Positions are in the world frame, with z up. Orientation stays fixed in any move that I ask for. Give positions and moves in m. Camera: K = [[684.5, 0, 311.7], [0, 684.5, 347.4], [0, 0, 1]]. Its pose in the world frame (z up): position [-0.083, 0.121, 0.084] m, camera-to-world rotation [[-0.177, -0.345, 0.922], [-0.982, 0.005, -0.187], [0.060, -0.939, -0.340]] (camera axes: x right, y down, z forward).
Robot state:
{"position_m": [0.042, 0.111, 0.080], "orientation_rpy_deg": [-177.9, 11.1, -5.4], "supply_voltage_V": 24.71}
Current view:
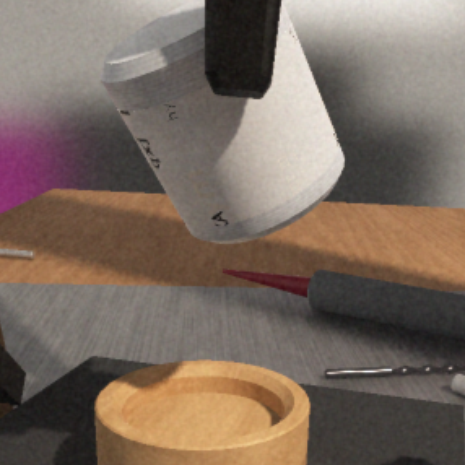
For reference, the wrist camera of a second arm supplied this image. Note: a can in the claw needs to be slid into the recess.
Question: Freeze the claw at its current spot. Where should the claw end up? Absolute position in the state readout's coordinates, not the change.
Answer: [0.042, 0.111, 0.080]

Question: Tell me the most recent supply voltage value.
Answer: 24.71 V

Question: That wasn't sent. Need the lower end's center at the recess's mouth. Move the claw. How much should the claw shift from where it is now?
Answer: [0.001, 0.012, -0.041]
